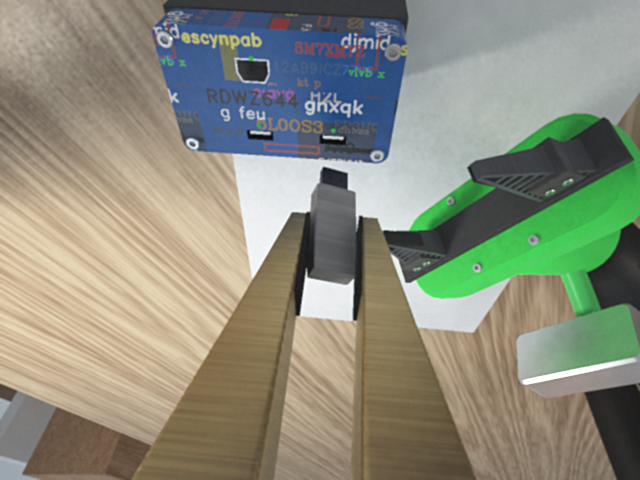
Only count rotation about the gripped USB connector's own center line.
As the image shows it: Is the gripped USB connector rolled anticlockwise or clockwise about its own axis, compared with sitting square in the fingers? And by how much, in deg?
Clockwise, 19 degrees
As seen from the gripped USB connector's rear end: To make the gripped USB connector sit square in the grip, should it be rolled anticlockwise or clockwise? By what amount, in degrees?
Anticlockwise, 19 degrees
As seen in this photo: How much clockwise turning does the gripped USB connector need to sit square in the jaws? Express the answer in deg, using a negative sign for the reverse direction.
-19
